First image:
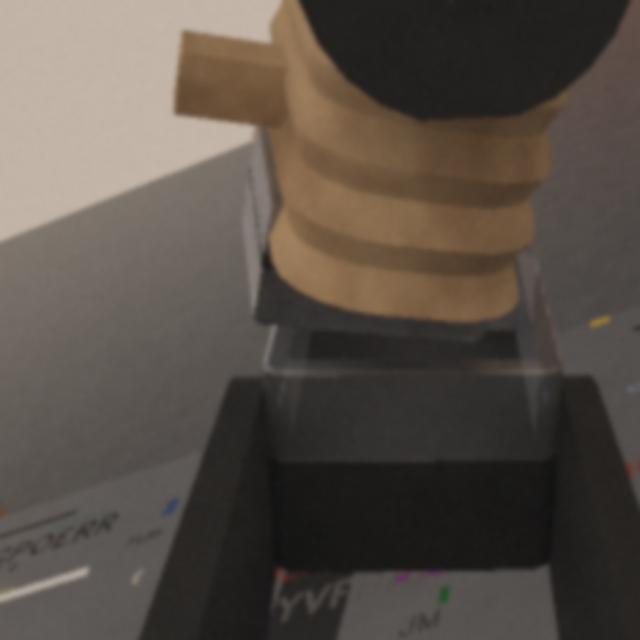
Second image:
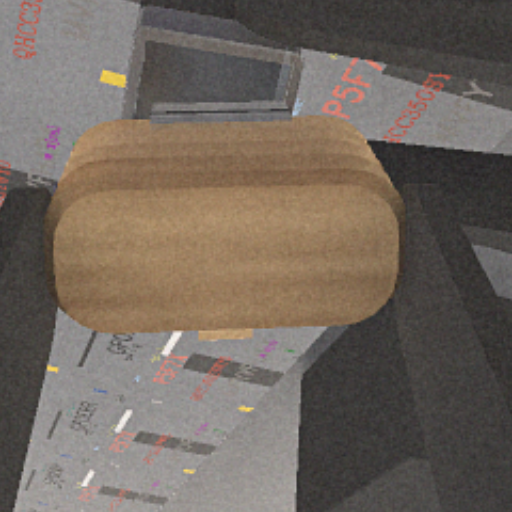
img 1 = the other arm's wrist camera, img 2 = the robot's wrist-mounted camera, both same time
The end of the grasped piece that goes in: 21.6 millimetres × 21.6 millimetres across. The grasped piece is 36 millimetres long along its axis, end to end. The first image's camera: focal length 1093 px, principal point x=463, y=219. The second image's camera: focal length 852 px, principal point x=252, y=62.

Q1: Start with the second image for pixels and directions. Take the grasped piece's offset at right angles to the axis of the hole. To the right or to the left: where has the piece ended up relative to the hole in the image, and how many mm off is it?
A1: To the right, 2 mm
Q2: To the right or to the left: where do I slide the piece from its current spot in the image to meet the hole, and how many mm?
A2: To the left, 2 mm
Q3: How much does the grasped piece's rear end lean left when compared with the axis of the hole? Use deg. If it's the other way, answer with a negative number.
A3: -2
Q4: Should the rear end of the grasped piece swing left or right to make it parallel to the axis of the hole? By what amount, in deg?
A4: 2° left
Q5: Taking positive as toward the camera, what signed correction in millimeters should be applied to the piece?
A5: +7 mm
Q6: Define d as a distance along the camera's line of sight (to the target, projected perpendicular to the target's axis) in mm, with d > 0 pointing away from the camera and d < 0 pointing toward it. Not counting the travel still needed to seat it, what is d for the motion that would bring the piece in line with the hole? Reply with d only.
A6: -7
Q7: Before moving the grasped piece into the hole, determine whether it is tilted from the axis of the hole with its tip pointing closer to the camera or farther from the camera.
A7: Farther
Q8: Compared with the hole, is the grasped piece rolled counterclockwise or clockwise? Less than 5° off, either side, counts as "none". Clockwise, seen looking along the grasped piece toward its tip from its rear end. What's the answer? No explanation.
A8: Counterclockwise
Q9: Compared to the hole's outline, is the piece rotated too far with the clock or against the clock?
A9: against
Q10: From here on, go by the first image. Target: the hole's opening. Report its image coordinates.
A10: x=414, y=303
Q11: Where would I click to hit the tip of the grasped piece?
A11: x=354, y=283
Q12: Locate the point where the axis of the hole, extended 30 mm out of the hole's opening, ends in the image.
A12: x=414, y=19
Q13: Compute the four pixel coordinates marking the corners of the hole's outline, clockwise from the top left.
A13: x=309, y=257, x=517, y=257, x=539, y=358, x=287, y=359
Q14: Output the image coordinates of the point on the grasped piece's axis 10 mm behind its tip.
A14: x=372, y=192
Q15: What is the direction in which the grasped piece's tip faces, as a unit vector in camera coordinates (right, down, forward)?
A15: [-0.21, 0.91, 0.35]
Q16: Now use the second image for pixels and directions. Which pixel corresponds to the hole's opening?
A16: x=206, y=116
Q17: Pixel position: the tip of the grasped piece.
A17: x=219, y=162
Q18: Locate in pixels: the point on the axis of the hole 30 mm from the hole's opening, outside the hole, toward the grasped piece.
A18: x=201, y=220
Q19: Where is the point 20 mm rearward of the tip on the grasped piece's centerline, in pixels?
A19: x=224, y=210
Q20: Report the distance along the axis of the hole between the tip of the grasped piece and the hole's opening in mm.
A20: 4 mm
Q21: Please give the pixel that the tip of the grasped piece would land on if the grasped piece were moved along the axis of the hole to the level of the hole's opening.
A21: x=219, y=150
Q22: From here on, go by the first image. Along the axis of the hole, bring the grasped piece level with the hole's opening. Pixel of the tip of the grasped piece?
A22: x=354, y=318
